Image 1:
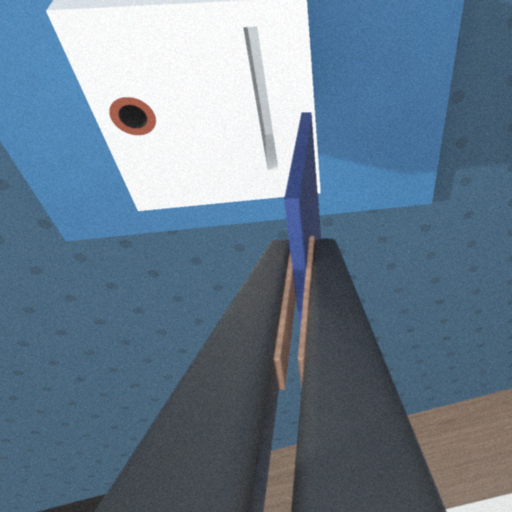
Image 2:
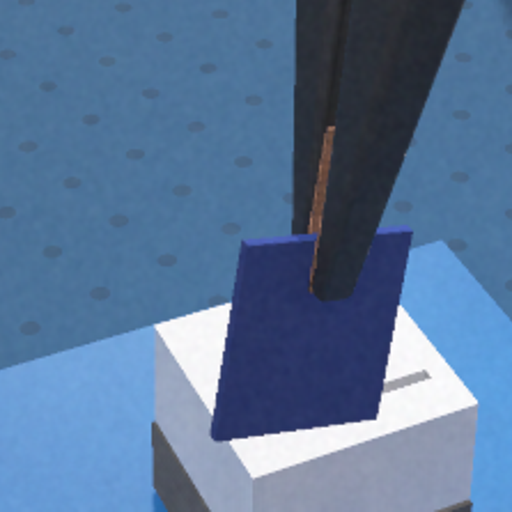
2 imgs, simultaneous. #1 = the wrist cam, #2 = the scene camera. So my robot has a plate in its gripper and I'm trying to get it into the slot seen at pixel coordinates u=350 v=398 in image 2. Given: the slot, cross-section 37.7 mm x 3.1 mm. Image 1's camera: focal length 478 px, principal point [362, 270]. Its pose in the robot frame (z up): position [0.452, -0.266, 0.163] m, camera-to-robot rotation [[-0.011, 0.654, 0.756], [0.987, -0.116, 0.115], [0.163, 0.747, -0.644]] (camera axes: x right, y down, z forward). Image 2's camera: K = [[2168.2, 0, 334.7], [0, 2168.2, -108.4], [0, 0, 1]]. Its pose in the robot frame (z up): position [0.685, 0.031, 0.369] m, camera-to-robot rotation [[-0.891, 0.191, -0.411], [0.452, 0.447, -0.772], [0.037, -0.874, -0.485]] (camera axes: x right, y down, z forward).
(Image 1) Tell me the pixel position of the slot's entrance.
[263, 106]
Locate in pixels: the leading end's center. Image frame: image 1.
[312, 181]
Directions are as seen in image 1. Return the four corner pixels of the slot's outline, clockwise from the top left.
[242, 26], [257, 26], [278, 169], [267, 170]
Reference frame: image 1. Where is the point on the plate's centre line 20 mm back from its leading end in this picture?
[307, 221]
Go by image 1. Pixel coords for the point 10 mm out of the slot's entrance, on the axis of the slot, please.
[264, 129]
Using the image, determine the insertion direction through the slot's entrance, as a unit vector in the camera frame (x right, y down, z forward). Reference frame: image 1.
[-0.16, -0.75, 0.64]
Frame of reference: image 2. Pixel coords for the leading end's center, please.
[294, 428]
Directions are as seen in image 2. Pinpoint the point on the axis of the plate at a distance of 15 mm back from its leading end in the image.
[306, 362]
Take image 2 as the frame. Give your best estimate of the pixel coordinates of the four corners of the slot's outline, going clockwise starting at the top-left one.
[266, 420], [425, 369], [432, 378], [273, 429]
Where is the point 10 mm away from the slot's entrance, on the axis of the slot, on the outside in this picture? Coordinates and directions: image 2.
[352, 362]
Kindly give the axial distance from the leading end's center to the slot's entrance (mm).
7.4
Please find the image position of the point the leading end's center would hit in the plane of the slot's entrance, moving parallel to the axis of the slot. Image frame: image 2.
[293, 455]
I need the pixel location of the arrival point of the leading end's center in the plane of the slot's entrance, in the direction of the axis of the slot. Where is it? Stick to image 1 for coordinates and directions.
[309, 164]
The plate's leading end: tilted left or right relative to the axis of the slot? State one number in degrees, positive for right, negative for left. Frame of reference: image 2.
-7
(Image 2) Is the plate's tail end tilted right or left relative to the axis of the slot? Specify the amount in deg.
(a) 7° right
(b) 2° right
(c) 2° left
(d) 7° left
a
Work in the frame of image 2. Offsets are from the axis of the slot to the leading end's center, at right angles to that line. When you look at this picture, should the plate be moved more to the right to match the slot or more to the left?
right
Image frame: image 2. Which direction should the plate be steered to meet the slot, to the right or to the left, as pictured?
It should be steered to the right.
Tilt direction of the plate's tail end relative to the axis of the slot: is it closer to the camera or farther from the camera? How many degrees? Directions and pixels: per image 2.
12° farther
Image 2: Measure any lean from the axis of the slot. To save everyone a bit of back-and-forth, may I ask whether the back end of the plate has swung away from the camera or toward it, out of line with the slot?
Away
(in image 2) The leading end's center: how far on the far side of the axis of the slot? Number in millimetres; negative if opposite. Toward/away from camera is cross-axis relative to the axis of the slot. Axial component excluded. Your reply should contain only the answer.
-17.5
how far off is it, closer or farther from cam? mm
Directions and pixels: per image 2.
closer, 17.5 mm
